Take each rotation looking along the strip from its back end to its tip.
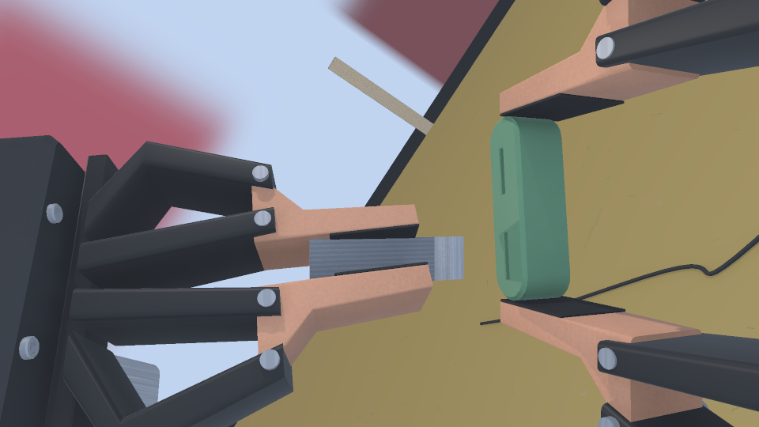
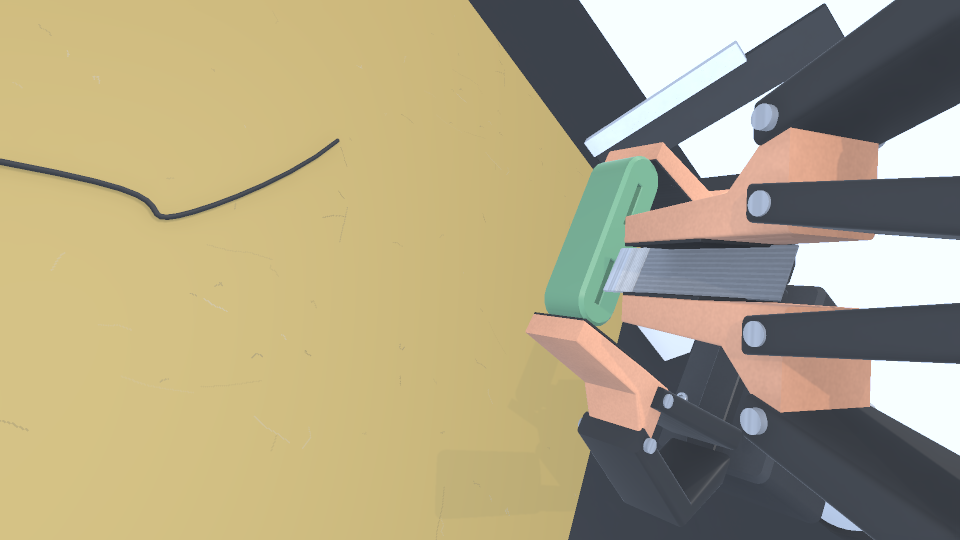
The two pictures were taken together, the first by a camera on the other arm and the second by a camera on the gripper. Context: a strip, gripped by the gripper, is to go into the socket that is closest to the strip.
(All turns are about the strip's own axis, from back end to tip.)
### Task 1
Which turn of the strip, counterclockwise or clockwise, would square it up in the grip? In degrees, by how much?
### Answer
counterclockwise, 29 degrees
